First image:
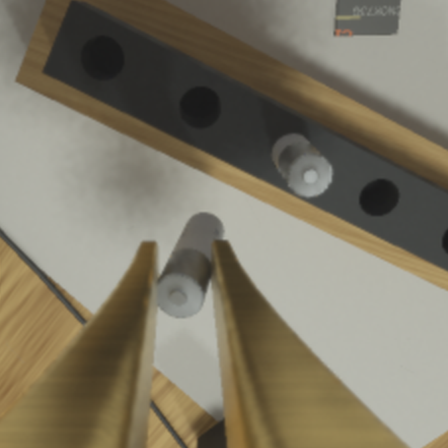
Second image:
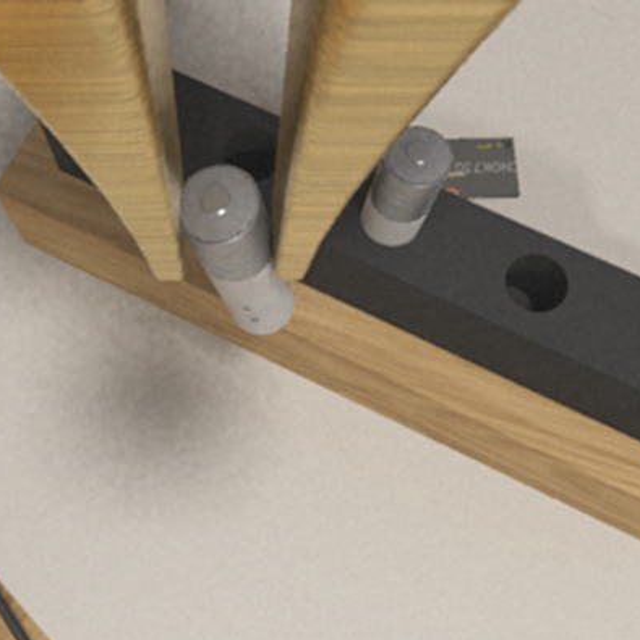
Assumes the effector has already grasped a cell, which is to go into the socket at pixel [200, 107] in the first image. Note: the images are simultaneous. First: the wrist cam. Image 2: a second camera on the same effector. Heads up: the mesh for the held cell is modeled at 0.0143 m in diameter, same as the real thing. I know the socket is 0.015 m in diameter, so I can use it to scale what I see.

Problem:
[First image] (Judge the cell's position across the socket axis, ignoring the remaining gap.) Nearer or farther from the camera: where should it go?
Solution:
nearer
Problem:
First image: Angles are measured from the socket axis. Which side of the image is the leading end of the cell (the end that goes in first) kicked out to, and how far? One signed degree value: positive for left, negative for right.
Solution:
-11°
